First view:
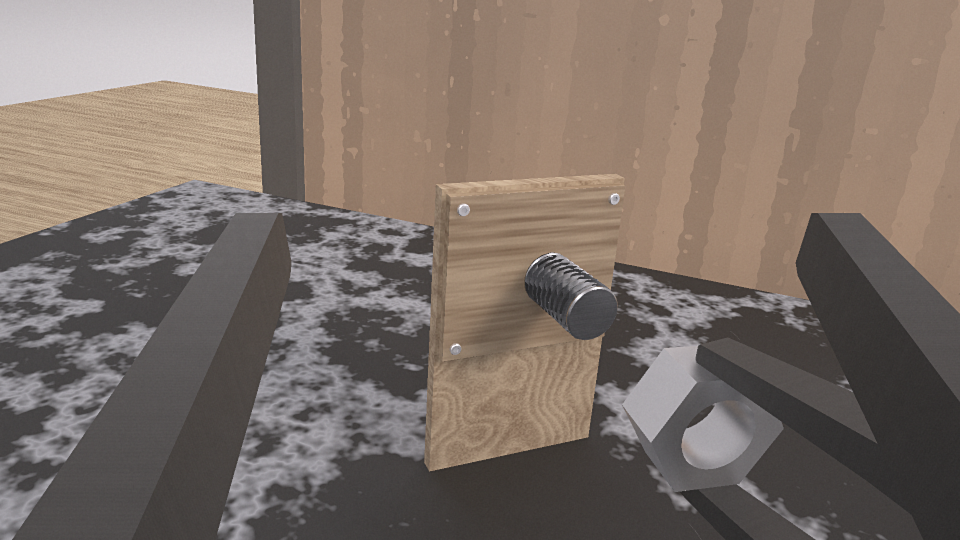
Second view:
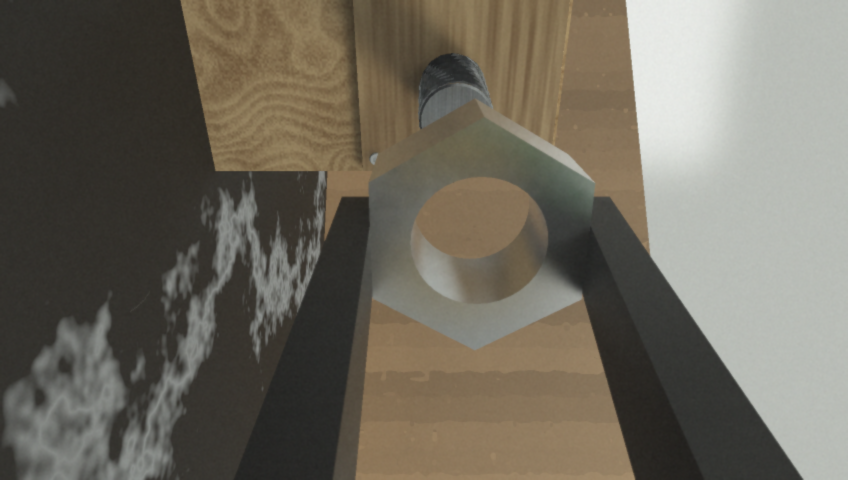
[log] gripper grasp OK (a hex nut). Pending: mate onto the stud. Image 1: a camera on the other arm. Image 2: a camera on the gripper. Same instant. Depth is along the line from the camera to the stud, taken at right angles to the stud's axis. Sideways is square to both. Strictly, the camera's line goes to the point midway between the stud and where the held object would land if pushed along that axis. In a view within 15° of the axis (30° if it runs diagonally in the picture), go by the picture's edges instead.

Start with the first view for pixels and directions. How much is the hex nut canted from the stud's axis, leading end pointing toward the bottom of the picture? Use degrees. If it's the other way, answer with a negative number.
-5.9

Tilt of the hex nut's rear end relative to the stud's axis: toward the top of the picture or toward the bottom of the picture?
Down

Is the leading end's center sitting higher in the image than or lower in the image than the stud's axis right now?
Lower

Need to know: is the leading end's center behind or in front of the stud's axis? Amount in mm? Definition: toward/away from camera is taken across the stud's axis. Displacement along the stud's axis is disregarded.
In front, 2.8 mm

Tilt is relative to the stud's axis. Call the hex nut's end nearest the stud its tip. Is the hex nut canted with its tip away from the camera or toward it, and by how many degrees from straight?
Tip away from the camera, 6.8°

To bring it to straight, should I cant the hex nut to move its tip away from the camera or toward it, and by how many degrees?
Tip toward the camera, 6.8°
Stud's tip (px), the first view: (593,314)
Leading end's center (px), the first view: (685,398)
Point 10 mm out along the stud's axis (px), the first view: (607,325)
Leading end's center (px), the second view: (471,205)
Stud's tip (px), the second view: (456,121)
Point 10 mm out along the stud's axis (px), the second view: (458,132)
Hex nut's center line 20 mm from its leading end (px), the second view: (479,242)
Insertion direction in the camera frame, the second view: [0.00, -0.52, 0.85]
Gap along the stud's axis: 62.3 mm
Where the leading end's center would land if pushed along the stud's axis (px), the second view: (457,109)
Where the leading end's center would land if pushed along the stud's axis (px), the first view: (585,315)

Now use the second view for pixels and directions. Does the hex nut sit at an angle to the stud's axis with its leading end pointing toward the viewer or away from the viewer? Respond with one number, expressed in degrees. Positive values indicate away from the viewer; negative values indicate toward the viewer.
+8.8
